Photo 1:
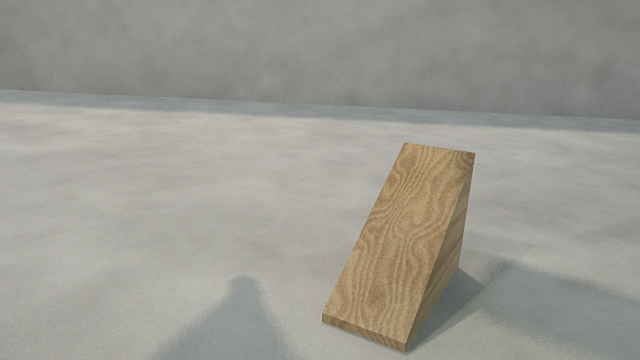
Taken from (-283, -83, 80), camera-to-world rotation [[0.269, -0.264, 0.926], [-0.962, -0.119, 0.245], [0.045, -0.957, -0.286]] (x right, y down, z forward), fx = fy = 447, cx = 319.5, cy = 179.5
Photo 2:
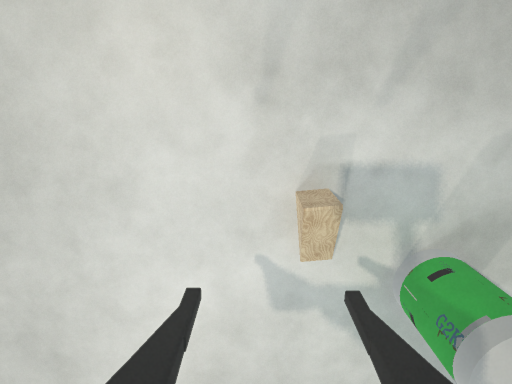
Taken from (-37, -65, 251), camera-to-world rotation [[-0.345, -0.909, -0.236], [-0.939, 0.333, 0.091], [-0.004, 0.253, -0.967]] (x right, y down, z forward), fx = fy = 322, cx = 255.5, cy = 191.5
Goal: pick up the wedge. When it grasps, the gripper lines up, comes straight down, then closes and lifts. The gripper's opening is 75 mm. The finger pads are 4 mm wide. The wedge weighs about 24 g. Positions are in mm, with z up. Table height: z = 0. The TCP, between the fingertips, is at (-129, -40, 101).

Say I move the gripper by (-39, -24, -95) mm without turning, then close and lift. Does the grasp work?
No
